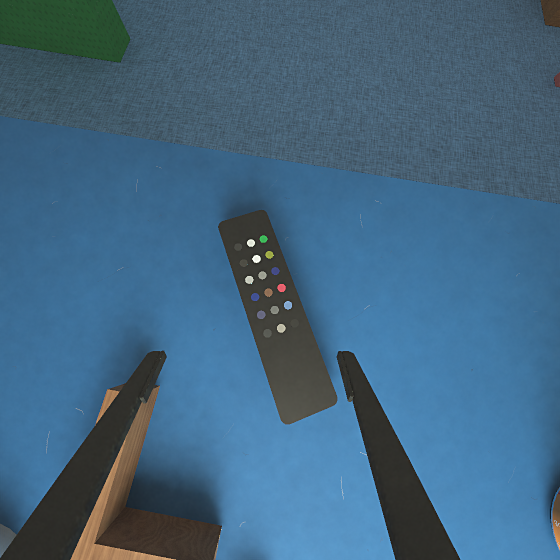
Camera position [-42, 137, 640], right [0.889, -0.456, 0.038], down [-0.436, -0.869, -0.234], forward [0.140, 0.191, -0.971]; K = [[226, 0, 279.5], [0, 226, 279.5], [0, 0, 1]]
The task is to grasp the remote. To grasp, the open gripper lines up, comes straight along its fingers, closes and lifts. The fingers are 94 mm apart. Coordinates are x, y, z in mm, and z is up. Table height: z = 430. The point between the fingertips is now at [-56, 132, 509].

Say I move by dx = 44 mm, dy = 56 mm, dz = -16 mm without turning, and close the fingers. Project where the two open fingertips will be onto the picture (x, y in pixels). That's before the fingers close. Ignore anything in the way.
[208, 244] and [343, 247]

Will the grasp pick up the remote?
No.

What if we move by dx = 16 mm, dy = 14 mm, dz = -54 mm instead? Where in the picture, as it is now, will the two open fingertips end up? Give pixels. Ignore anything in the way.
[209, 322] and [326, 323]

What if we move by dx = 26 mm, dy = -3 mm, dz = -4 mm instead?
[214, 336] and [375, 336]

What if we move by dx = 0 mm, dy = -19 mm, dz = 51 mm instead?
[113, 424] and [411, 421]

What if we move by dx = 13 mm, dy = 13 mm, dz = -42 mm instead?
[202, 324] and [328, 324]

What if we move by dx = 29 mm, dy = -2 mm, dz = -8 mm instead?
[219, 332] and [374, 333]

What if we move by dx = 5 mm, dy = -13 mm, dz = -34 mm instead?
[201, 364] and [338, 364]

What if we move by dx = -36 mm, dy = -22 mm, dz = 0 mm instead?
[112, 428] and [298, 426]

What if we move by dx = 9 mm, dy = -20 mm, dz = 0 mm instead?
[196, 380] and [370, 380]
